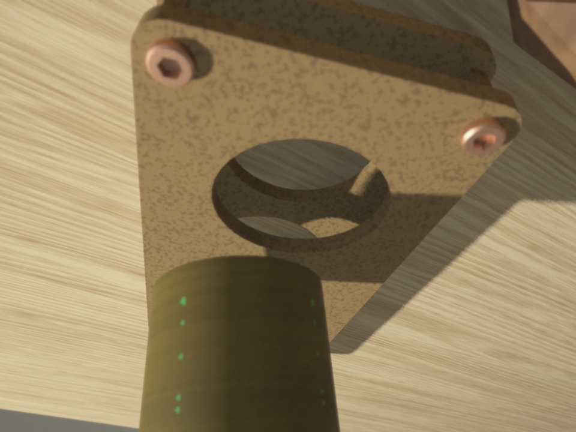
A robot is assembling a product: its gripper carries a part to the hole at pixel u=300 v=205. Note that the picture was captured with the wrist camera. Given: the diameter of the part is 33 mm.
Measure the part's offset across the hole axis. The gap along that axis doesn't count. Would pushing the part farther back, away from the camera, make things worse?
Yes
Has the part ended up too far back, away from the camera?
Yes
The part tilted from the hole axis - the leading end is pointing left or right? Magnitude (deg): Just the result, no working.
7° left
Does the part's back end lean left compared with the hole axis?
no
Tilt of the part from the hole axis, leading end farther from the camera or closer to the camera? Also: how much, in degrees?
5° closer
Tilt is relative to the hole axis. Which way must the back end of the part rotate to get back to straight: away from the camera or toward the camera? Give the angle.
Toward the camera, 5°
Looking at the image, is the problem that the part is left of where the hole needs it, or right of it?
It's left of it.
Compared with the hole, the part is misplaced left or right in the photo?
Left
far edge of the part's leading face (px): [240, 317]
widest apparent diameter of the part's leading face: 168 px
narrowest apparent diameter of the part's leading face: 64 px
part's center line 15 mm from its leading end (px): [240, 368]
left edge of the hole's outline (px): [211, 197]
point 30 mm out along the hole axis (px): [295, 363]
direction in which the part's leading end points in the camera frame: [-0.08, -0.85, 0.52]
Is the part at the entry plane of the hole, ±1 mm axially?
no
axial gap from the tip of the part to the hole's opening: 0.0117 m
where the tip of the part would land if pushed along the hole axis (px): [245, 242]
